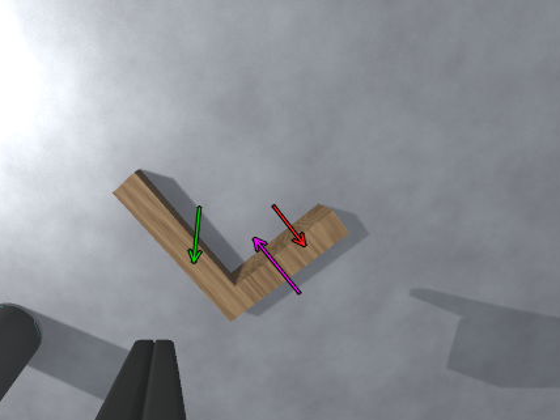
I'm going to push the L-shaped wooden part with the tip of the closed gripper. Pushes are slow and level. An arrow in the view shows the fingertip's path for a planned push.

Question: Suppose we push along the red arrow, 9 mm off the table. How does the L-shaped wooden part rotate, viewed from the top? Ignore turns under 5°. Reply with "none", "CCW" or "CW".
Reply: CW
